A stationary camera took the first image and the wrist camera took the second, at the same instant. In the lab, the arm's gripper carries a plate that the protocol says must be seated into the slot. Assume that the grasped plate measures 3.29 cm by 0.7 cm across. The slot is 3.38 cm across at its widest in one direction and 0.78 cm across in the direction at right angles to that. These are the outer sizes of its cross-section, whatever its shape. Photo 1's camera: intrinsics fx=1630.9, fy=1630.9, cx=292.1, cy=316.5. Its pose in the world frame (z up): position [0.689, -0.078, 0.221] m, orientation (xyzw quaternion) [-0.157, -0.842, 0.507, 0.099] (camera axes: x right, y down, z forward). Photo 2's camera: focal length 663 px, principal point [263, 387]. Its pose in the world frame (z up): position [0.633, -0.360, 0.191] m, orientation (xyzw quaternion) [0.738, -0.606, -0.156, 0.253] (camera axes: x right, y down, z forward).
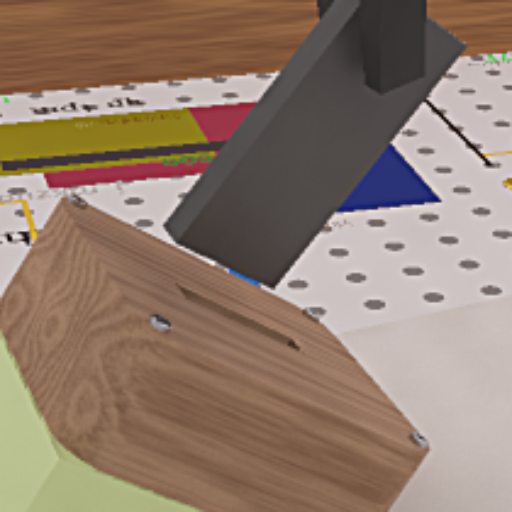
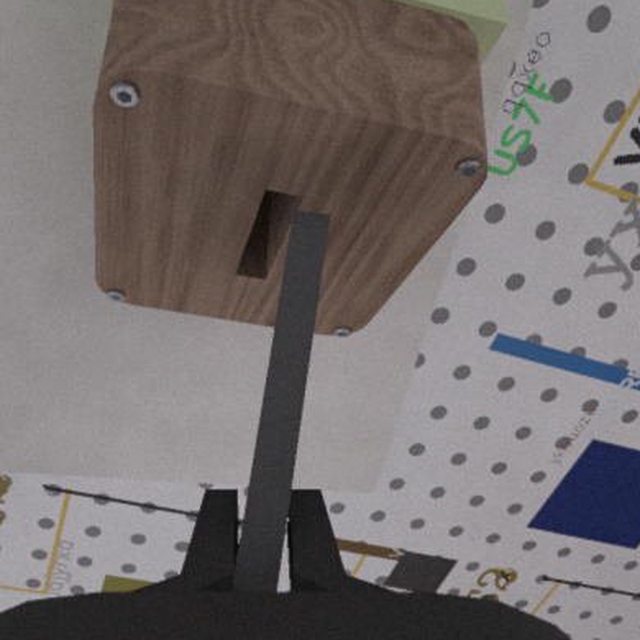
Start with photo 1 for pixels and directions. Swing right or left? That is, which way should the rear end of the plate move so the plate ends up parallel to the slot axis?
left

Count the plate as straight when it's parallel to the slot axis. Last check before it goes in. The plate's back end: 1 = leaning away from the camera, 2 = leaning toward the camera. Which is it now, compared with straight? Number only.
2

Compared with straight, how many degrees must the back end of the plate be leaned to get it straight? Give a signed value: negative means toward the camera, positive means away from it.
+2°

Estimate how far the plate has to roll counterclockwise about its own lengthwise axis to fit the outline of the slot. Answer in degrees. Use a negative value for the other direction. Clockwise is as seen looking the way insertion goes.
-13

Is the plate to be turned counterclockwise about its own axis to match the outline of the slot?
no

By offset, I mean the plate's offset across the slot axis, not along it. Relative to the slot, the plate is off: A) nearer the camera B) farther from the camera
B

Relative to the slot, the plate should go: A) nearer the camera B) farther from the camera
A

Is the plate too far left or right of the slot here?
left

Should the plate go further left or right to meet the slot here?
right
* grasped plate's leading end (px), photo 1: [219, 259]
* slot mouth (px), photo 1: [240, 318]
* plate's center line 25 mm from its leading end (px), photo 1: [286, 172]
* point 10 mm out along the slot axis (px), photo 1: [264, 282]
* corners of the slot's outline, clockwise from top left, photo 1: [175, 283], [291, 338], [303, 353], [186, 298]
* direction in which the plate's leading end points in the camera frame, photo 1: [-0.61, 0.76, 0.23]
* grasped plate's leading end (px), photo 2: [307, 257]
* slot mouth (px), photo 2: [265, 239]
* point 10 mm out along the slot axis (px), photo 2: [262, 277]
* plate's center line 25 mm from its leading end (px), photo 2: [290, 366]
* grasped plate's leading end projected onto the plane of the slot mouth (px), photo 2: [308, 223]
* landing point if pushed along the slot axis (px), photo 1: [199, 290]

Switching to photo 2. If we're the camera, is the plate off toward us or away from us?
toward us

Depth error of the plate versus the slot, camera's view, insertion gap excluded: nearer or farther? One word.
nearer
